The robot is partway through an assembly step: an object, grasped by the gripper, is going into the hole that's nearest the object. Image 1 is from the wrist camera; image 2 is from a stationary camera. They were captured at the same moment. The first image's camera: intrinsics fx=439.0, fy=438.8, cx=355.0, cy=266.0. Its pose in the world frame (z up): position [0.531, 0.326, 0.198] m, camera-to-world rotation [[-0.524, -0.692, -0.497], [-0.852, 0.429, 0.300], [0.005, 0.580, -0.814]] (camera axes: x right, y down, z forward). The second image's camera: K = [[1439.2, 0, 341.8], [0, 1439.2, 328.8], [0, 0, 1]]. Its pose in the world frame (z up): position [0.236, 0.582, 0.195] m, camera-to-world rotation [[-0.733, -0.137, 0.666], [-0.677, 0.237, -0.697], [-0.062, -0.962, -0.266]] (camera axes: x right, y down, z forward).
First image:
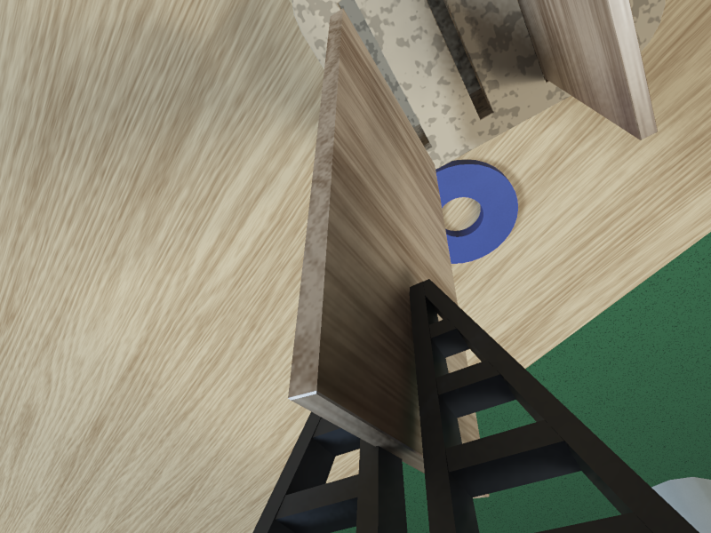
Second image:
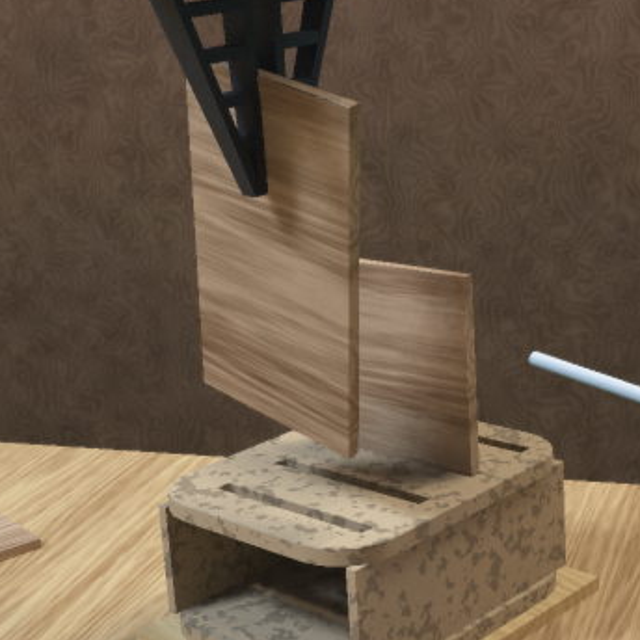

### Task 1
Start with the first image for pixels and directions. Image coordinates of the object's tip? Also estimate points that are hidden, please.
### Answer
[389, 100]
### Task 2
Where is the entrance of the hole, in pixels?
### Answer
[388, 81]
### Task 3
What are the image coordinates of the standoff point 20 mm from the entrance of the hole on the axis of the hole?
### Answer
[393, 98]
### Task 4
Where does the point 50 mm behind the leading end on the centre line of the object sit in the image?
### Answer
[399, 231]
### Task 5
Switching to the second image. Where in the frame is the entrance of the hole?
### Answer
[291, 506]
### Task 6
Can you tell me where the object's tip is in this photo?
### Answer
[278, 416]
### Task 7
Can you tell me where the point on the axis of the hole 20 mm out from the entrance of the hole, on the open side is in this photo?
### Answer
[286, 436]
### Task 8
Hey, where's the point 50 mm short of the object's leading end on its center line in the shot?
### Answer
[273, 248]
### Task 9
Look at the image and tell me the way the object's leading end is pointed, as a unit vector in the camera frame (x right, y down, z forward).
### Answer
[0.00, 0.86, 0.51]
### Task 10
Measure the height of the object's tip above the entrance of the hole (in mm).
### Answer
25.4 mm
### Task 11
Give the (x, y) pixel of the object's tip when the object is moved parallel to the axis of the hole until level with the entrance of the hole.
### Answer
[285, 506]
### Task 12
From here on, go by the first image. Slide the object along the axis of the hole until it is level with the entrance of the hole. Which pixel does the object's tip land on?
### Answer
[384, 79]
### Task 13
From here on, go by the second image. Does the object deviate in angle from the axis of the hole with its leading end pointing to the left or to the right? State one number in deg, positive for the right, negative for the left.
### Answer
-2
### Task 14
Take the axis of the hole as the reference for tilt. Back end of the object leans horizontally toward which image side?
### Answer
Right
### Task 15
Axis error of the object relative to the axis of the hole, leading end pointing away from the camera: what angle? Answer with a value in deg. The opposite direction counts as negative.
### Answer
15
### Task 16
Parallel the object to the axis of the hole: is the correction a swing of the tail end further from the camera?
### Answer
yes
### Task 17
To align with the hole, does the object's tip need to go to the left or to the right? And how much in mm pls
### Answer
right, 1.7 mm
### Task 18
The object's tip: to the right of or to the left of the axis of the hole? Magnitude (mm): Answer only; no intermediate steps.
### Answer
left, 1.7 mm
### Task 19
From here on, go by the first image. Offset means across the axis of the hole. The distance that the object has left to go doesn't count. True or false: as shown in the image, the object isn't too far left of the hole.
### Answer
False
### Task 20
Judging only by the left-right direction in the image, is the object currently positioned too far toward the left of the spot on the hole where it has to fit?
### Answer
Yes
